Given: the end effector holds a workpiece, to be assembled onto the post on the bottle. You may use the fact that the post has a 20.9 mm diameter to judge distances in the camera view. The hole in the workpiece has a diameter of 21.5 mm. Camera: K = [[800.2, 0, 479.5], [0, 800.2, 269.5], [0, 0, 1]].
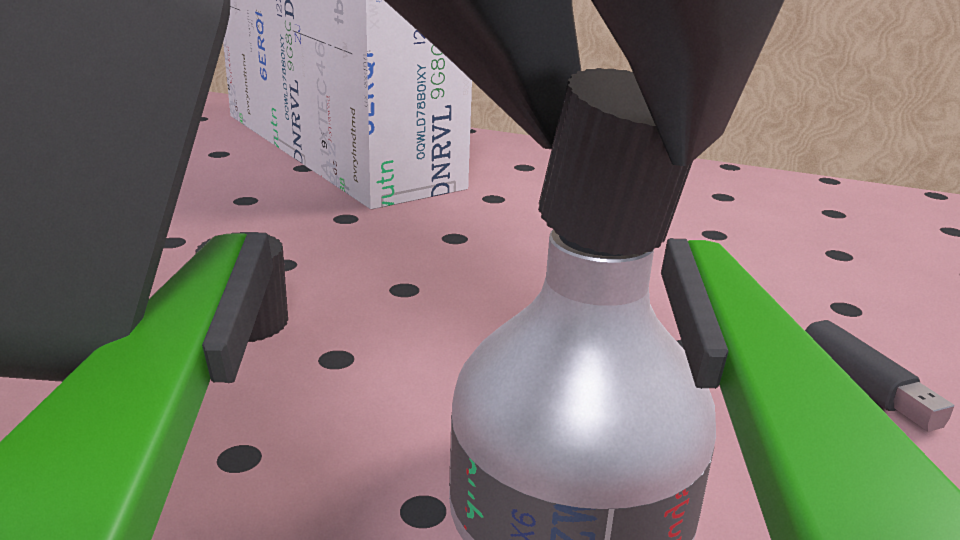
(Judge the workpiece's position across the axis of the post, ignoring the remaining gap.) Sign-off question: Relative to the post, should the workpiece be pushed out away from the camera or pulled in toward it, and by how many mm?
In toward the camera, 1.5 mm

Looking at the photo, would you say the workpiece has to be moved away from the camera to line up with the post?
No

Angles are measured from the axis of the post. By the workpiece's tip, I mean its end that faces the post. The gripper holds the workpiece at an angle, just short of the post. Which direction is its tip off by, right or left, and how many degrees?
Left, 8.7 degrees

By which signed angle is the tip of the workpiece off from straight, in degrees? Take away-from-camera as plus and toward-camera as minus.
+6.8°
